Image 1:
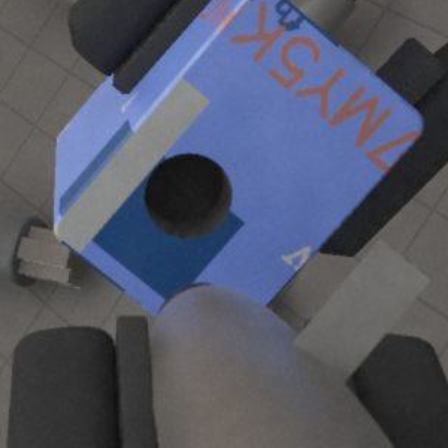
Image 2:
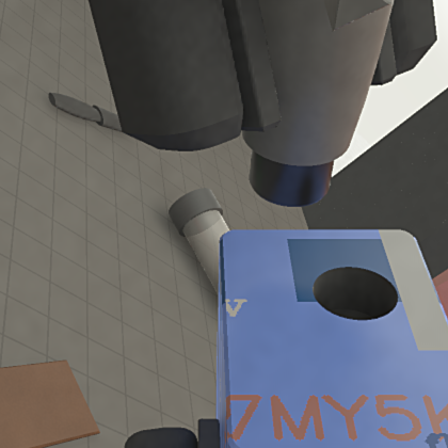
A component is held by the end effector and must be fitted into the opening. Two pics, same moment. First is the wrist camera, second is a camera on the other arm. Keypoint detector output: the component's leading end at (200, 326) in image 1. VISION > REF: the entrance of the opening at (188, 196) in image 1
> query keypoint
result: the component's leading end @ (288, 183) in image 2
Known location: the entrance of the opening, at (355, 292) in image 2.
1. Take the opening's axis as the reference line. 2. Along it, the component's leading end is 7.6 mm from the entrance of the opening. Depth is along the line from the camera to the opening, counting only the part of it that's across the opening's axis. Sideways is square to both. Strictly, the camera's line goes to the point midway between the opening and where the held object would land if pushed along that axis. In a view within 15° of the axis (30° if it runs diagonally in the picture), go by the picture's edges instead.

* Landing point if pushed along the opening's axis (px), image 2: (283, 248)
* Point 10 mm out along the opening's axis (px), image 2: (369, 201)
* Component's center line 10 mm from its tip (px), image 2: (302, 88)

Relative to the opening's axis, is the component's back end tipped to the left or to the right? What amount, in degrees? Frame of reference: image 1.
3° right

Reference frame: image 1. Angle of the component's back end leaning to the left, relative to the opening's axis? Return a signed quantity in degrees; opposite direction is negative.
-3
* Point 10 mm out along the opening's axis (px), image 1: (202, 228)
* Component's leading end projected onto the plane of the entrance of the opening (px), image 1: (189, 294)

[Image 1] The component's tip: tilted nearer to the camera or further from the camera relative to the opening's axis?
Further

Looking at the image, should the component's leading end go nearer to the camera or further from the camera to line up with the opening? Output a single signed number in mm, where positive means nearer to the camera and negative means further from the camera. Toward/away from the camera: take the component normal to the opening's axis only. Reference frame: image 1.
8.6
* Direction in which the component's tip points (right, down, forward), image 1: [-0.04, -0.06, 1.00]
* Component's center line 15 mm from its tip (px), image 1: (233, 387)

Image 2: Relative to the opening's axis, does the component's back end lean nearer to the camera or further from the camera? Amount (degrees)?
5° nearer

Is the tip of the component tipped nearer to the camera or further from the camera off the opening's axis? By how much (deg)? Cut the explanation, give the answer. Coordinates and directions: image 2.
5° further
